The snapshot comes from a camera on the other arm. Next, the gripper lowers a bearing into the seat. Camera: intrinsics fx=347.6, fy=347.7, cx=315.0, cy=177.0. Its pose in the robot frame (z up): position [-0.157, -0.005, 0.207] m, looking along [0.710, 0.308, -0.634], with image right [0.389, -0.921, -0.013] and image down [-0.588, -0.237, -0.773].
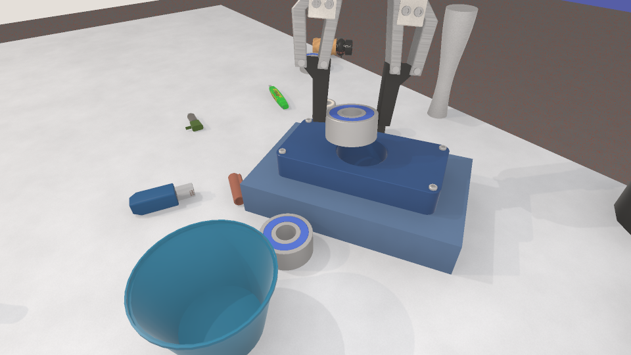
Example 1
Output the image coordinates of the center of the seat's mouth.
(361, 150)
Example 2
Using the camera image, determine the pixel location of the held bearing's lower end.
(351, 135)
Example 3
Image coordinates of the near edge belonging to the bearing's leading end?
(349, 147)
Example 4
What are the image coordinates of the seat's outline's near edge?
(361, 165)
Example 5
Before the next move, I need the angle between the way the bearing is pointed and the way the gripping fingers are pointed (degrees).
8°
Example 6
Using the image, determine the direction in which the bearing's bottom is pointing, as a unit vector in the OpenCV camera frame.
[0.03, 0.85, 0.52]
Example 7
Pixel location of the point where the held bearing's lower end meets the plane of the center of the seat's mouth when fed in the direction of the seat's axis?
(350, 150)
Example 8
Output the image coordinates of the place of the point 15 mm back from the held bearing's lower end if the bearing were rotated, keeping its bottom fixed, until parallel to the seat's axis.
(352, 118)
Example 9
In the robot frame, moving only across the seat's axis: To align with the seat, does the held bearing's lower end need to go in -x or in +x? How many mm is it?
+x, 4.1 mm
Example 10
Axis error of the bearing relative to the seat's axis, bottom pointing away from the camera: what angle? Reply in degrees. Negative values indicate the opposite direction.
-8
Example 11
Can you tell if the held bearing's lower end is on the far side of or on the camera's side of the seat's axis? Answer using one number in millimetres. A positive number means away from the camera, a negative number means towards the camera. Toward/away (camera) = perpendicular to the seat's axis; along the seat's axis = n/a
-1.8
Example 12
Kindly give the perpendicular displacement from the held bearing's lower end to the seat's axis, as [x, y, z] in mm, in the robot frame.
[4.1, -8.3, 0.0]
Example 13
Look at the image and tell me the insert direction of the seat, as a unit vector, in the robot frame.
[0.00, 0.00, -1.00]
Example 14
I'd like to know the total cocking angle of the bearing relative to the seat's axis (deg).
8°
